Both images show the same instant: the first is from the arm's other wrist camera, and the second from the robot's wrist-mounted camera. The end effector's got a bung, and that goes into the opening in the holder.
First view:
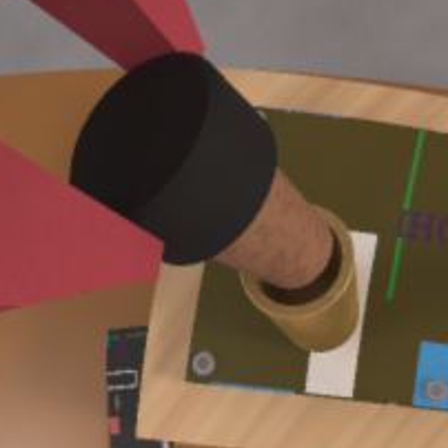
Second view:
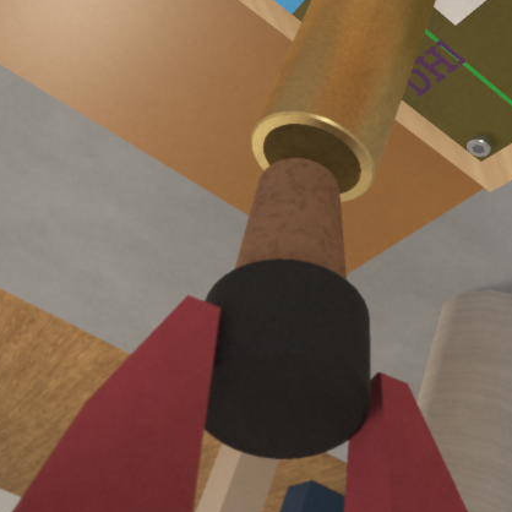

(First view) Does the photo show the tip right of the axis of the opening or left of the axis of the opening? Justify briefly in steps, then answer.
Tip at [296, 250], opening at [296, 259]
Gap along the axis ≈ 6.6 mm
Pushed straight in, it lands at [300, 259]
Its miss has a component of 4.2 px right
Scale that way ≈ 5.26 px/mm
Offset = 4.2 / 5.26 = 0.8 mm
Final answer: right
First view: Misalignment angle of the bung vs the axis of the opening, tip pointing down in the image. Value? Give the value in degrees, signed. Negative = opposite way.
6
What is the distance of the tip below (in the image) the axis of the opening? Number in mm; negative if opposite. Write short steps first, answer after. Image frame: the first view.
Tip at [296, 250], opening at [296, 259]
Gap along the axis ≈ 6.6 mm
Pushed straight in, it lands at [300, 259]
Its miss has a component of 0.2 px up in the image
Scale that way ≈ 5.29 px/mm
Offset = 0.2 / 5.29 = 0.0 mm
Final answer: 0.0
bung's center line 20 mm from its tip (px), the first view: [240, 209]
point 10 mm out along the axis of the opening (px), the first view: [290, 246]
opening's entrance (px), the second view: [311, 161]
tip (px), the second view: [298, 193]
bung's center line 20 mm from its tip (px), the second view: [291, 272]
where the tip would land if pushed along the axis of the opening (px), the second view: [310, 163]
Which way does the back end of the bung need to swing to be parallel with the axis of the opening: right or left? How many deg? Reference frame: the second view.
10° left
